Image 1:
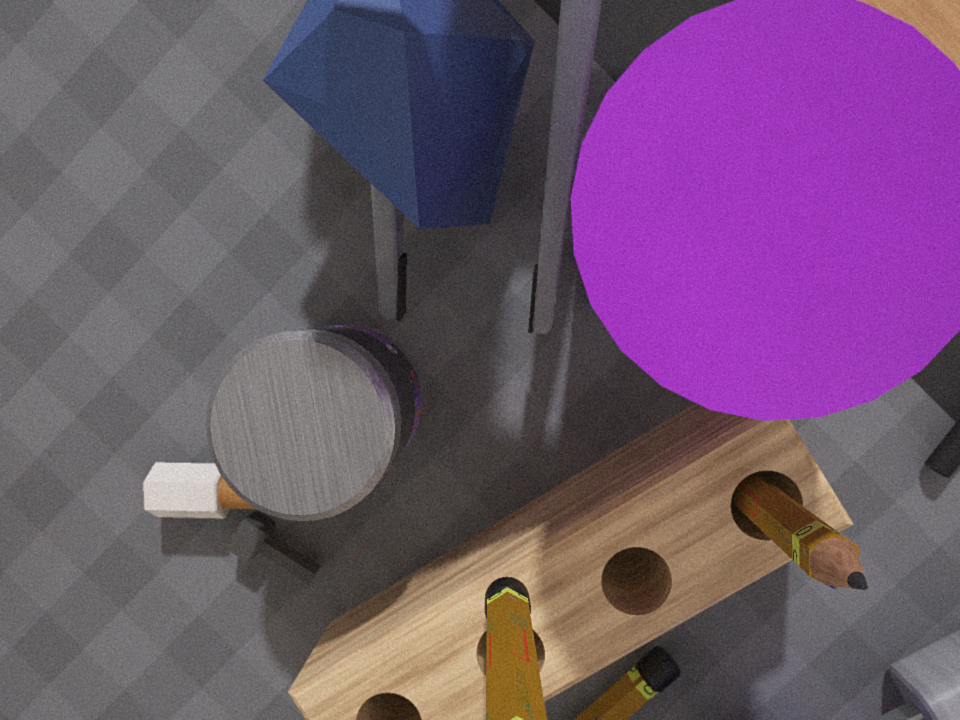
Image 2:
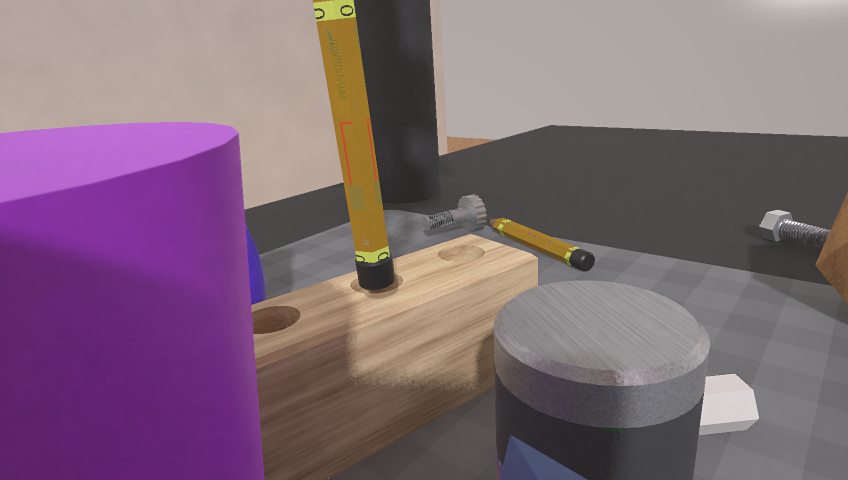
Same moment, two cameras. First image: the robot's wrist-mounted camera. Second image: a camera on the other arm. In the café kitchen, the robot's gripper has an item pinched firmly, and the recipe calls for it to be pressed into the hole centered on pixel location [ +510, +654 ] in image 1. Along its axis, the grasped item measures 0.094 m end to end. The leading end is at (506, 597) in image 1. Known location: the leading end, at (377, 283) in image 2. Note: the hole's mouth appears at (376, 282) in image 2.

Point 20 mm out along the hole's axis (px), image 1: (509, 695)
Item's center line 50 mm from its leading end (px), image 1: (513, 687)
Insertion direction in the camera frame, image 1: [0.06, -0.07, 1.00]
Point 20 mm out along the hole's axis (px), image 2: (370, 224)
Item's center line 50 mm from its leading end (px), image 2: (350, 111)
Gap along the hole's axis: 7.0 mm
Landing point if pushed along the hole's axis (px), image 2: (379, 305)
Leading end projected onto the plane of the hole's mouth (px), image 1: (507, 587)
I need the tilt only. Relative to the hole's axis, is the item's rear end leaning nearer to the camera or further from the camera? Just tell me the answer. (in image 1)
Nearer
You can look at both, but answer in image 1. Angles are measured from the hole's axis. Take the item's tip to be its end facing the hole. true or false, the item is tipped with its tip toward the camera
false
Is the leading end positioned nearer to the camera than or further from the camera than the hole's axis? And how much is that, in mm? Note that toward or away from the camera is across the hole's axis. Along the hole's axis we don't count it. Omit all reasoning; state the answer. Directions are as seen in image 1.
Nearer, 17.2 mm
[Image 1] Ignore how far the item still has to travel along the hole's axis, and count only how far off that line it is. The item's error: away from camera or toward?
Toward the camera.
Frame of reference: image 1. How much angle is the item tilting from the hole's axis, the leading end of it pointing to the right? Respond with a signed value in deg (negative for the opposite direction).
-2
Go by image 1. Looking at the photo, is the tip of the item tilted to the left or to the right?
To the left.
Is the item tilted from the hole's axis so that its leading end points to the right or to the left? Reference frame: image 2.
Right
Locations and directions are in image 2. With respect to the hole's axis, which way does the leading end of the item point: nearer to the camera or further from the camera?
Further
